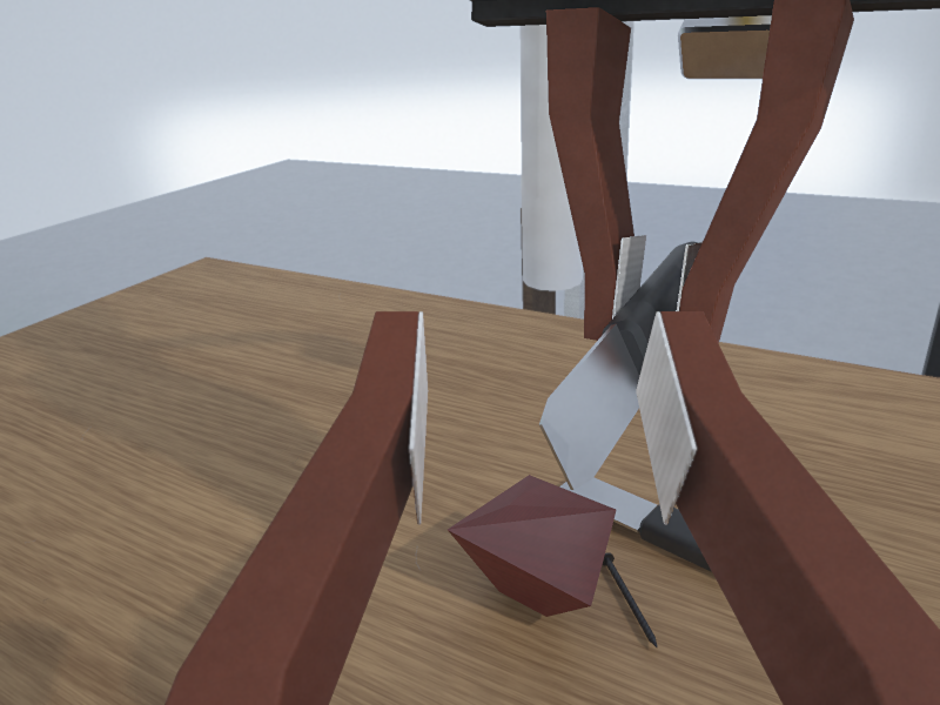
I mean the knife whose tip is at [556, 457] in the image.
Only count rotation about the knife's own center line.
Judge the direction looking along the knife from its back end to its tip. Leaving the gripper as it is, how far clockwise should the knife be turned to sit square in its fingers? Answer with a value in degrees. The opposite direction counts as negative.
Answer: -25
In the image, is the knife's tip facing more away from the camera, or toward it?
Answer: toward
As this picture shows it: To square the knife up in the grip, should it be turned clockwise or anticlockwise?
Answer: clockwise
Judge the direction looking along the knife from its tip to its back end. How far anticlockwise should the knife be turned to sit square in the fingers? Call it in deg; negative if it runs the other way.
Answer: -25
